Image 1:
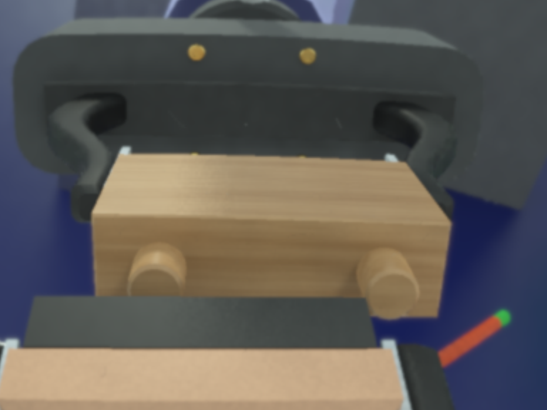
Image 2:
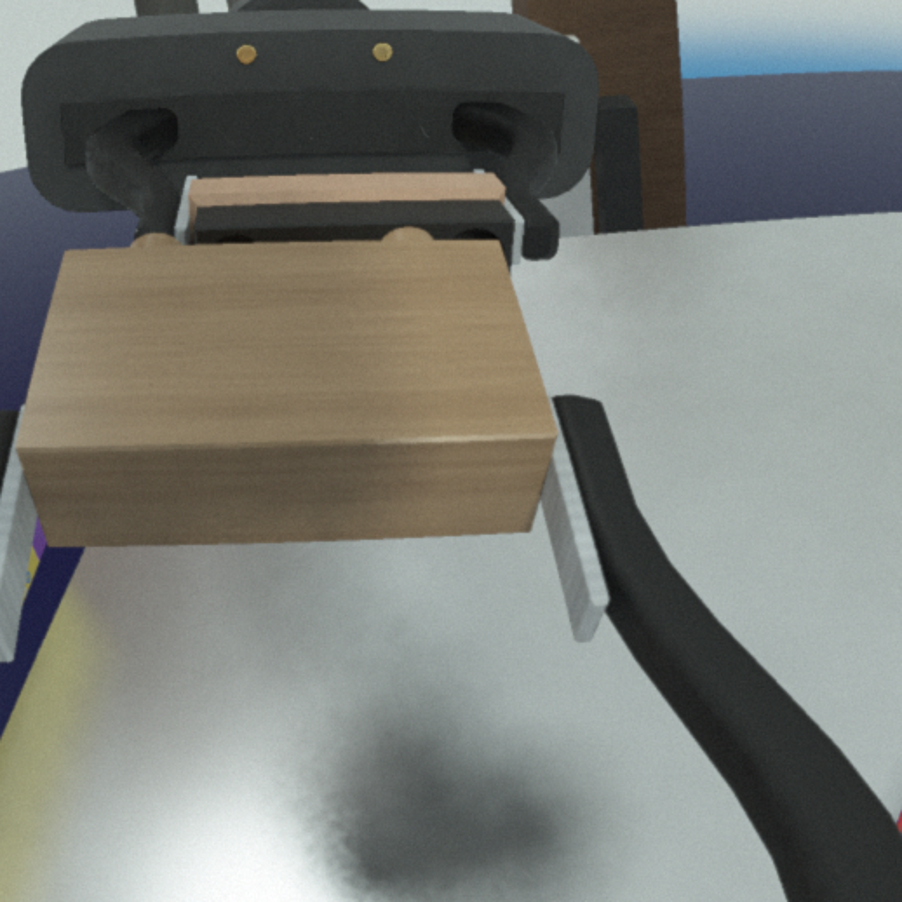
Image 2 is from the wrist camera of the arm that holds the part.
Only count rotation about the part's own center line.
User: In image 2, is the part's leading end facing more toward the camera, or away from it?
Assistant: Away
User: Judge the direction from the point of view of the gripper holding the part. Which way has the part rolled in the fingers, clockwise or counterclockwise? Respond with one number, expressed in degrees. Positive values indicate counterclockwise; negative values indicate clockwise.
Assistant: 0
